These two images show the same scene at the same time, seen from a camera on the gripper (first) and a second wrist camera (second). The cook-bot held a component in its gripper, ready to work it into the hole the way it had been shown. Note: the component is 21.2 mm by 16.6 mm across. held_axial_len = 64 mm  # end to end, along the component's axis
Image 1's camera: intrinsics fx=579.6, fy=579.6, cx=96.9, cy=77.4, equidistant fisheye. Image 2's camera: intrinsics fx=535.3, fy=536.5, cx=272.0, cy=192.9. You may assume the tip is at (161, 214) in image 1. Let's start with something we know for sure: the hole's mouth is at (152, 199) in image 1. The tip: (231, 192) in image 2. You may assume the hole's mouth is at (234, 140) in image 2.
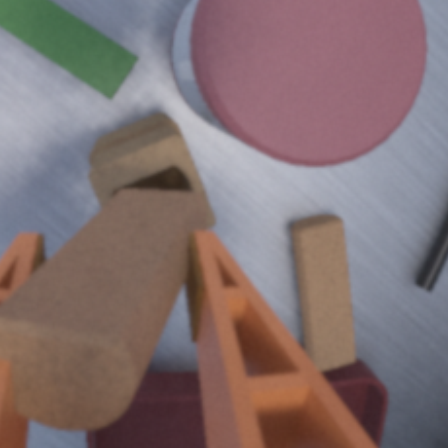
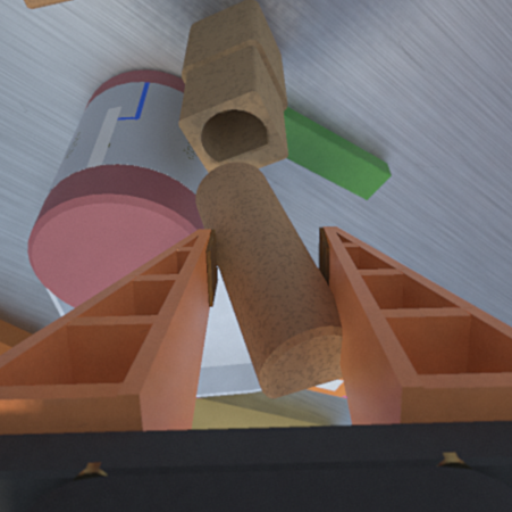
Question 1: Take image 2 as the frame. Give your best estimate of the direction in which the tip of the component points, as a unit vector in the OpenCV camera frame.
[-0.31, -0.53, 0.79]

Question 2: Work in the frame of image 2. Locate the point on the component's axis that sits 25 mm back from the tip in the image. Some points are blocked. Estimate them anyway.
(256, 245)

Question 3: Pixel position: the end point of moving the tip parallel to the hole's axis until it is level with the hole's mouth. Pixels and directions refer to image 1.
(155, 193)

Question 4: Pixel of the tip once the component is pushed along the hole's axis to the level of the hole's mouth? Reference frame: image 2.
(232, 144)

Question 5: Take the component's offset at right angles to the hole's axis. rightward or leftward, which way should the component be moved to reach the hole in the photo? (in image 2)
rightward

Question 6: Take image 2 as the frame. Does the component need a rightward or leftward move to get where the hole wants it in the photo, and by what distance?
Rightward, 0.7 mm

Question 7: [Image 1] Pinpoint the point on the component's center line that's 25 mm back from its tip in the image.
(132, 257)

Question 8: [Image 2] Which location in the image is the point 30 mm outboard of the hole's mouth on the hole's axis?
(233, 200)

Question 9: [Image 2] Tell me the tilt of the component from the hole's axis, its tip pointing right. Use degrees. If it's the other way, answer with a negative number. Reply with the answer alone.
-15

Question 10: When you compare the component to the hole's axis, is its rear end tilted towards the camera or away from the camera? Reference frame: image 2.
towards

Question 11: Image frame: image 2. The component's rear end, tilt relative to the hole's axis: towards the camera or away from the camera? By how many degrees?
6° towards

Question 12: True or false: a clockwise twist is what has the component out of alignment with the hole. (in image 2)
True

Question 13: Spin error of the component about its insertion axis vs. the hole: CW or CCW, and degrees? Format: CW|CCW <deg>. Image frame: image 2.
CW 22

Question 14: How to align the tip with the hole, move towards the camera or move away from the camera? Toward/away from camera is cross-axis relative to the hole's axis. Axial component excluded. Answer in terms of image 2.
towards

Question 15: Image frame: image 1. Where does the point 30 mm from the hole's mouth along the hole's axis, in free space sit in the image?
(159, 228)
